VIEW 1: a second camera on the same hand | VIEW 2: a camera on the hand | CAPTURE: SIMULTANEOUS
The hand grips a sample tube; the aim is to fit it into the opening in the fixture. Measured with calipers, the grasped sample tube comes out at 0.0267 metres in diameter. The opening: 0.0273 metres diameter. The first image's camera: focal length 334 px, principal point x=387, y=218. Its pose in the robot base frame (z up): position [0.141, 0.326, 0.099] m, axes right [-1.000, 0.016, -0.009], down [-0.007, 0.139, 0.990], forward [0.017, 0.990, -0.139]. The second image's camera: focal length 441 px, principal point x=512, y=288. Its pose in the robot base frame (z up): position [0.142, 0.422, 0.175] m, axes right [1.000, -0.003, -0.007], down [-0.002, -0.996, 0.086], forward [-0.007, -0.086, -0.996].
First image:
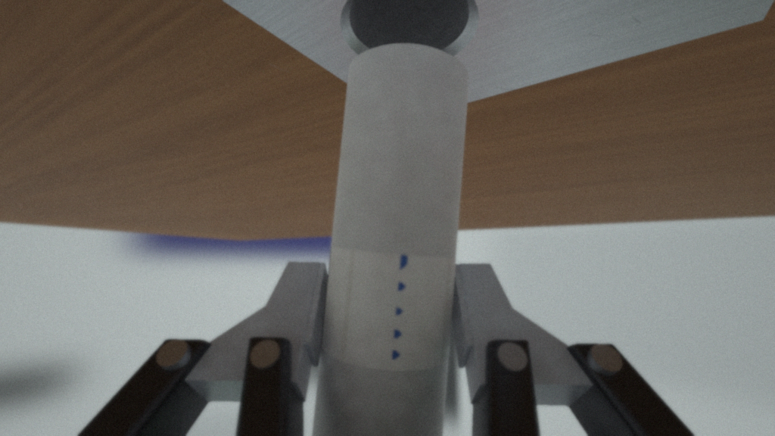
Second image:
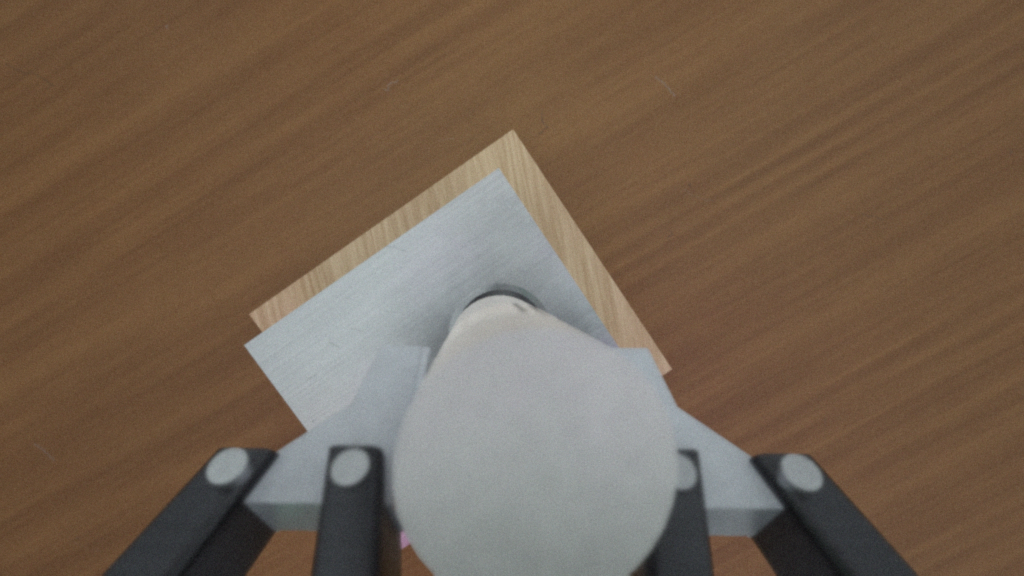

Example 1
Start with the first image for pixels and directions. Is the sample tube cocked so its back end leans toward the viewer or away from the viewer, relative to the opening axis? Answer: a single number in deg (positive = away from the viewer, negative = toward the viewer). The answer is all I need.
3

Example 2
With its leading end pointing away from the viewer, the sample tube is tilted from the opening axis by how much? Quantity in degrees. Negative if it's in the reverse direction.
-3
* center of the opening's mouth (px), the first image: x=408, y=29
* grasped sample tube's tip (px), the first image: x=408, y=75
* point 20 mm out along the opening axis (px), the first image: x=408, y=111
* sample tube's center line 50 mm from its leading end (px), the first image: x=388, y=299
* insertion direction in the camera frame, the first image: [0.01, -0.99, 0.14]
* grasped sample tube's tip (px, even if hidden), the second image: x=499, y=344
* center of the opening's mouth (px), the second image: x=500, y=335
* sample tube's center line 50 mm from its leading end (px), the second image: x=513, y=390
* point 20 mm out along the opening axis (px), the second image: x=498, y=351
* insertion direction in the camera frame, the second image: [0.01, -0.09, 1.00]
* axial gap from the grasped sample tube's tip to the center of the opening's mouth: 11.3 mm
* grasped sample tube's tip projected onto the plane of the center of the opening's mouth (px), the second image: x=500, y=336
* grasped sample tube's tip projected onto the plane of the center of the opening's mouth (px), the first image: x=408, y=29

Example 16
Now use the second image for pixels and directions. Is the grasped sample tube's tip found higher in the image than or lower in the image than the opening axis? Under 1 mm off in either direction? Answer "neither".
neither
